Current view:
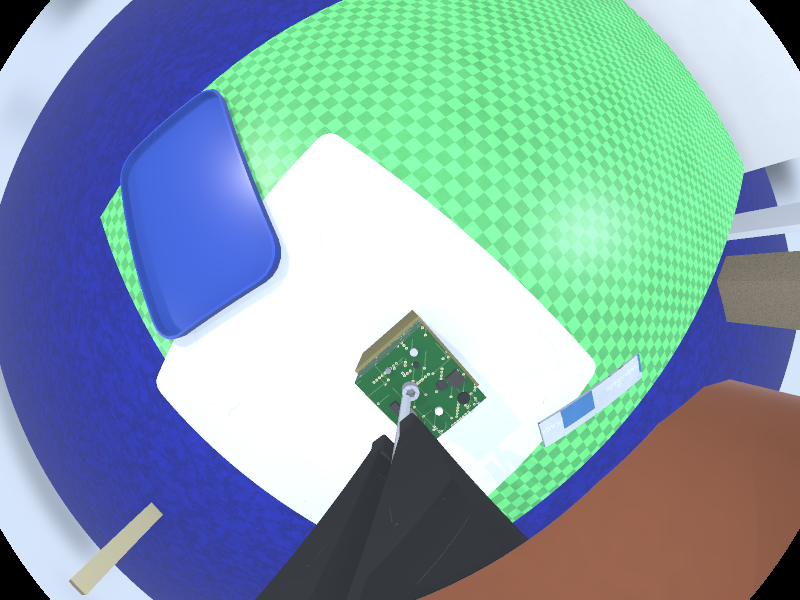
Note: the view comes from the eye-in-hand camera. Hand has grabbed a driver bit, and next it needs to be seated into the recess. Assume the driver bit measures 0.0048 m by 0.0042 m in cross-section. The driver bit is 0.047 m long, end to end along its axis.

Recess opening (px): (410, 393)
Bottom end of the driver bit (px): (406, 398)
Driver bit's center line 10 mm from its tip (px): (404, 410)
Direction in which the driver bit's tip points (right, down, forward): [0.10, -0.31, 0.95]
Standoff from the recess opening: 9.7 mm
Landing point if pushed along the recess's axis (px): (405, 391)
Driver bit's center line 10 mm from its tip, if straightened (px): (407, 405)
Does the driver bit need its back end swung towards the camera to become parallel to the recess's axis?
Yes
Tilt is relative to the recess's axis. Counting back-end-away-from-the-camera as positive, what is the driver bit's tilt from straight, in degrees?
15 degrees
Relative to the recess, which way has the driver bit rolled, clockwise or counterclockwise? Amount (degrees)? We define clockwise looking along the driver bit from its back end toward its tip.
Unclear from this view: probably between 8° clockwise and 20° counterclockwise. A closer look or another angle would help.
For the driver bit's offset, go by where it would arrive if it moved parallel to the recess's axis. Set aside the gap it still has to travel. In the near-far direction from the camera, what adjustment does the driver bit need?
Move it farther from the camera.
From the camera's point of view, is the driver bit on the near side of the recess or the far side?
The near side.
